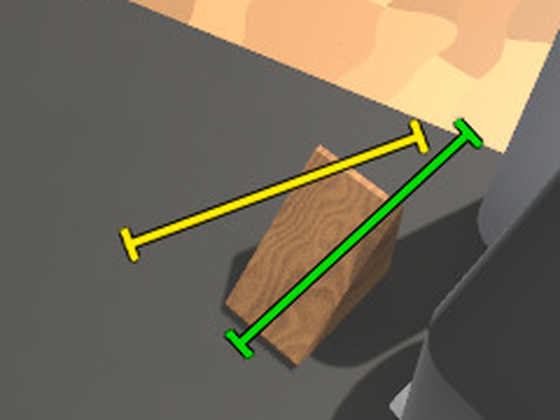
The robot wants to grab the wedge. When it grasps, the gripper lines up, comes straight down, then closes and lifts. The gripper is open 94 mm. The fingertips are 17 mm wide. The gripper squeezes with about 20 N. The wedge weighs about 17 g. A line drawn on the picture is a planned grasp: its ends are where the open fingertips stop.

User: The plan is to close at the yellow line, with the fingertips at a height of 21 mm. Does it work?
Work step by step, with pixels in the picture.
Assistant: Open fingertips: (129, 244) and (419, 136)
Way in: clear.
The fingers overlap it by 17 mm from their tips.
They meet a corner or a slope.
That's too steep for friction to hold.
Answer: No.
